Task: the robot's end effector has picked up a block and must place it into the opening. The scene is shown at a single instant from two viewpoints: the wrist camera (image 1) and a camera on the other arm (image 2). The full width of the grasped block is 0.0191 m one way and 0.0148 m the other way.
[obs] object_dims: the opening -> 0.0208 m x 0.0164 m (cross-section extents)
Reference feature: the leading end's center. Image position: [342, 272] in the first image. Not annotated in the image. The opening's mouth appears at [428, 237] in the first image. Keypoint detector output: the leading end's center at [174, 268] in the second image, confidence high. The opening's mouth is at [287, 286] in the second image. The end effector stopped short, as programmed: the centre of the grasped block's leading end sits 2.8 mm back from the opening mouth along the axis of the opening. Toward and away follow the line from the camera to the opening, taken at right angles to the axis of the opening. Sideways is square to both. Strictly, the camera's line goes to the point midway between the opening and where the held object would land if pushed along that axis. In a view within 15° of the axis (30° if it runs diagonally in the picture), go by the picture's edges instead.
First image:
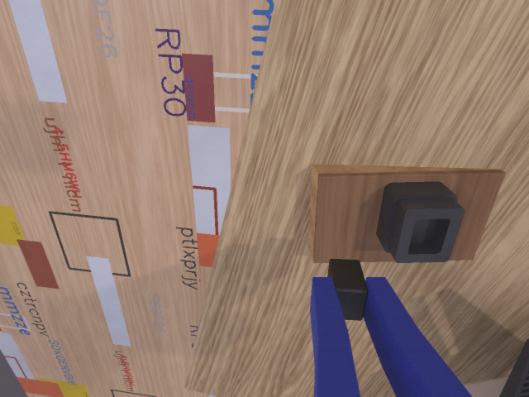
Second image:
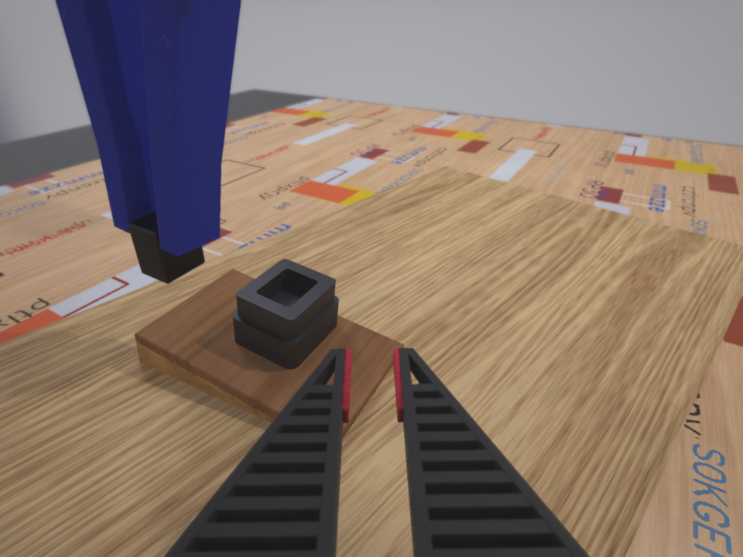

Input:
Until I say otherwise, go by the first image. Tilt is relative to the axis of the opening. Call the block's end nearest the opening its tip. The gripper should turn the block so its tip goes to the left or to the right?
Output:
So the tip goes to the left.
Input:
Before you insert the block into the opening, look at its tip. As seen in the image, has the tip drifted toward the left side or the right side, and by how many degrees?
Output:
The right side, 4 degrees
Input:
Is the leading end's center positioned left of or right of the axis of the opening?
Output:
Left
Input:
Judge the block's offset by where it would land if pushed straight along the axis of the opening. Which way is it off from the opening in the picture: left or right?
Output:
Left
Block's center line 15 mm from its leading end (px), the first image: [346, 294]
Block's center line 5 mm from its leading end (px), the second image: [171, 257]
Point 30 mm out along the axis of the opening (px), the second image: [287, 221]
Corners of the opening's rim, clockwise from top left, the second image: [254, 292], [286, 267], [319, 281], [289, 308]
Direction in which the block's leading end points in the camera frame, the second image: [-0.04, 0.83, 0.55]
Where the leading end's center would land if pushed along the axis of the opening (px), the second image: [175, 274]
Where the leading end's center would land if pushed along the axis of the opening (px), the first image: [341, 269]
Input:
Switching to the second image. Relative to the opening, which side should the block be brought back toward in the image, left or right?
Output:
Right
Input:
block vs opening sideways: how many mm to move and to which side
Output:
42.4 mm, right
